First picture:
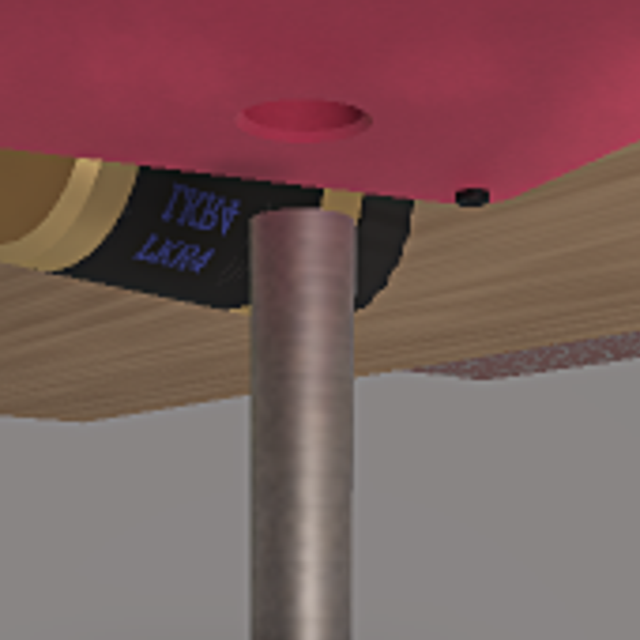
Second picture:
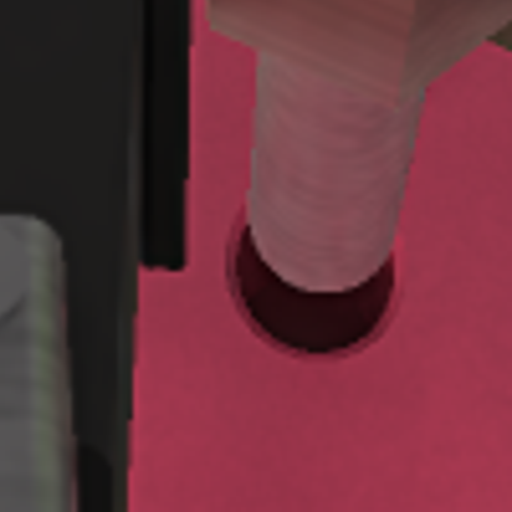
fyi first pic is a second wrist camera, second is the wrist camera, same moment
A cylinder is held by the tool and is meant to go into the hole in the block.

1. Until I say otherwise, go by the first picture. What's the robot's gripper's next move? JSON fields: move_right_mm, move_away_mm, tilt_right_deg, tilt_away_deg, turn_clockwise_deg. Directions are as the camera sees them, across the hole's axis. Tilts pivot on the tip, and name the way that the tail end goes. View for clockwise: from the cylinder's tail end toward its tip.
{"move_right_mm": 0.0, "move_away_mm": -0.3, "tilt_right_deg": 0, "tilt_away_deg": 0, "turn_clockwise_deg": 0}
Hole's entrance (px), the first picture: (303, 122)
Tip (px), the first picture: (302, 221)
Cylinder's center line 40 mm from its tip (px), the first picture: (301, 616)
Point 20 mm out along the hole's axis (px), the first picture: (302, 328)
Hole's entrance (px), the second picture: (315, 262)
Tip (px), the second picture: (322, 213)
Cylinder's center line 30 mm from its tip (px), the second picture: (346, 36)
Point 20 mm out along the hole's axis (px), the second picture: (330, 162)
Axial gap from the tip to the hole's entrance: 10 mm
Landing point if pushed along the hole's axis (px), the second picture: (316, 258)
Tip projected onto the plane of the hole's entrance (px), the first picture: (303, 122)
